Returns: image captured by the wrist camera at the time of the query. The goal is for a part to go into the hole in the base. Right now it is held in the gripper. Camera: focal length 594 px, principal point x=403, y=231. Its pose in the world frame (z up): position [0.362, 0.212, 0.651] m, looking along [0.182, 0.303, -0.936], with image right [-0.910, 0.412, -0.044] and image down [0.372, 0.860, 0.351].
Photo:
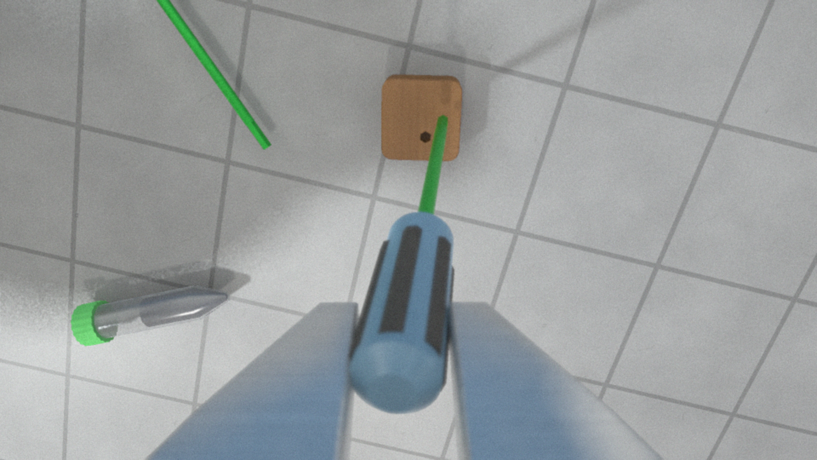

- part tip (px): x=443, y=119
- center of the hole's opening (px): x=425, y=137
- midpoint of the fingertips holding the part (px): x=403, y=311
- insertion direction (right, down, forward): [0.04, -0.35, 0.94]
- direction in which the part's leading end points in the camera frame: [0.11, -0.47, 0.88]
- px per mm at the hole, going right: 3.1
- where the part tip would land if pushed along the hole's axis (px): x=442, y=116
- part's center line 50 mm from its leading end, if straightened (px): x=446, y=157
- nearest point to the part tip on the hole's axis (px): x=425, y=141

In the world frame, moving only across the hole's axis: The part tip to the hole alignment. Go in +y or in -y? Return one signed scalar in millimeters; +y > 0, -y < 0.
4

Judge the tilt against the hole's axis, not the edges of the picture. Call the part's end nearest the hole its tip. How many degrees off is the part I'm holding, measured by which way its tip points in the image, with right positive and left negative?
4.1°

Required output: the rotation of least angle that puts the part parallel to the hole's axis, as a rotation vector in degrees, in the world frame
[5, -7, 0]

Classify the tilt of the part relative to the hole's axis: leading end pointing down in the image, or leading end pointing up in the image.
up

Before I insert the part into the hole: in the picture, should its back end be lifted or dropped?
Lifted

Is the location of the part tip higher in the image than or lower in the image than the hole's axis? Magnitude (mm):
higher, 7 mm

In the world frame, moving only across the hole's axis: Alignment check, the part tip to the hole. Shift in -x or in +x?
+x

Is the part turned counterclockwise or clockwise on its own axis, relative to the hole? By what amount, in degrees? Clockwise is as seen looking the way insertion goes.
counterclockwise, 1.2°
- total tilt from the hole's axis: 8.5°
